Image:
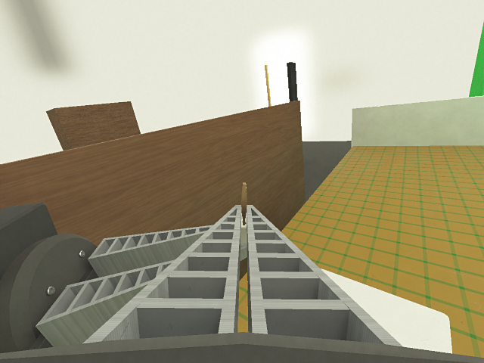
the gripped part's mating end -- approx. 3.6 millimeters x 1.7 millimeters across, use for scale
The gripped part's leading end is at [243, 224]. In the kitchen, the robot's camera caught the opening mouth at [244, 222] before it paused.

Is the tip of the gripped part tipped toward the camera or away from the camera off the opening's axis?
Toward
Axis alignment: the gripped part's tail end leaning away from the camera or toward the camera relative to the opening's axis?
Away
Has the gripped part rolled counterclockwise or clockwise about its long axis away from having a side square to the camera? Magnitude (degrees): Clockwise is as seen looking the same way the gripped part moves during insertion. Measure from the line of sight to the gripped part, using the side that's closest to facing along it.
Hard to tell from this view: probably between 37.0° clockwise and 46.0° counterclockwise. I'd look again from closer, or from another side.
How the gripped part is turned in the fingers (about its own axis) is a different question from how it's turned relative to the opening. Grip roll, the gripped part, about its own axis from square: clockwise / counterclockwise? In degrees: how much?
Hard to tell from this view: probably between 73.0° clockwise and 10.0° counterclockwise. I'd look again from closer, or from another side.
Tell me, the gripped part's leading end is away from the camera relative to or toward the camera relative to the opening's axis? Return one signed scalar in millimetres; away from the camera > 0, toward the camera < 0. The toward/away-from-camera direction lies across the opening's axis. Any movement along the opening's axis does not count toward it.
-9.0
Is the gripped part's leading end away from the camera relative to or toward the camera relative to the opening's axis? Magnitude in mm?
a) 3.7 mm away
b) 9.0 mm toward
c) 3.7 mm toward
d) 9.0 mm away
b
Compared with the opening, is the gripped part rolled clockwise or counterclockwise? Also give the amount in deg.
Can't tell exactly from this view: probably between 70.0° clockwise and 14.0° counterclockwise. I'd look again from closer, or from another side.
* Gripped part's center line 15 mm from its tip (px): [244, 201]
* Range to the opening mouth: 15.0 cm
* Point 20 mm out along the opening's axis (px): [244, 195]
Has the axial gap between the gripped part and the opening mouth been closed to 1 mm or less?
No
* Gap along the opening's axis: 3.9 mm
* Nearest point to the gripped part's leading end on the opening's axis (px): [244, 217]
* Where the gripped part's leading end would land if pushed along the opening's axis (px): [243, 229]
